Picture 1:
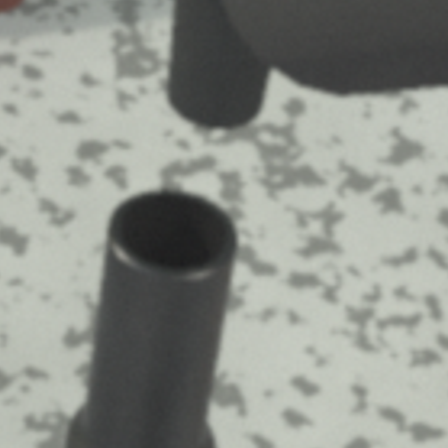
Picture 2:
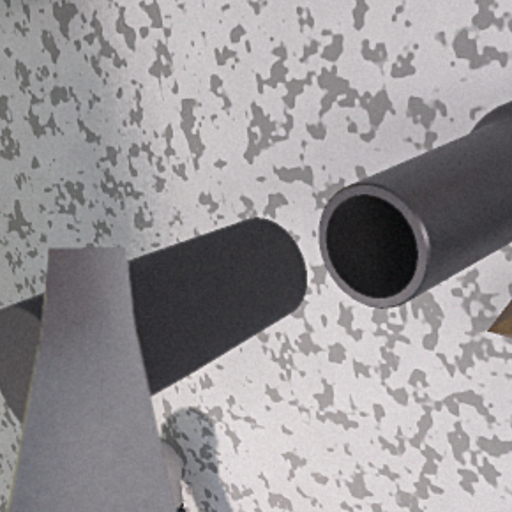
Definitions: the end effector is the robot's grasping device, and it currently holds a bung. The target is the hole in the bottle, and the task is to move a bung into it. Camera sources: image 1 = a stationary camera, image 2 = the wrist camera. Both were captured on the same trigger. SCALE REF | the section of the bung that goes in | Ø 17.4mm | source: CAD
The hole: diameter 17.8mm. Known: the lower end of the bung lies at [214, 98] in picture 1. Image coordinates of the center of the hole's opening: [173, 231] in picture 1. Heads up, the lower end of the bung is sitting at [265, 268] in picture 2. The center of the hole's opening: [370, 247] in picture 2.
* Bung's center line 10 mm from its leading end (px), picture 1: [222, 48]
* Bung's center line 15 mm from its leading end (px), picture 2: [194, 301]
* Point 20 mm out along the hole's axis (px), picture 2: [292, 286]
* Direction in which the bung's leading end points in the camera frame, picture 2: [0.75, -0.37, 0.55]
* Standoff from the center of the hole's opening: 25.8 mm
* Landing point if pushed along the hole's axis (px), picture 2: [369, 219]
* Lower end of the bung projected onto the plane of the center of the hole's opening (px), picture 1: [195, 220]
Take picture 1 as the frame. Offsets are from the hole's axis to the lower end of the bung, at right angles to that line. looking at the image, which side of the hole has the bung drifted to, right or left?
right
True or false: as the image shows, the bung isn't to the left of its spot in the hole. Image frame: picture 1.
True
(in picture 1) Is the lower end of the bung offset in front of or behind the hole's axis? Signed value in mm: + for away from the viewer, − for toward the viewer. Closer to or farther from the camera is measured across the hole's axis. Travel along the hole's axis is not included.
3.5
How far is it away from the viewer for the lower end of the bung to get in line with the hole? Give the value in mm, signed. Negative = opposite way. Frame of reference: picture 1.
-3.5
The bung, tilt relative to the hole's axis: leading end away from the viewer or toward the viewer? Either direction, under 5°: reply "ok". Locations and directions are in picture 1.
ok
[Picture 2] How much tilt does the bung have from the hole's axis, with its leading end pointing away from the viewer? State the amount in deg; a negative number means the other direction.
0
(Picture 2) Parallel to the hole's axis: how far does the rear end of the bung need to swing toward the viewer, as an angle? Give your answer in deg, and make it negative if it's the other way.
0
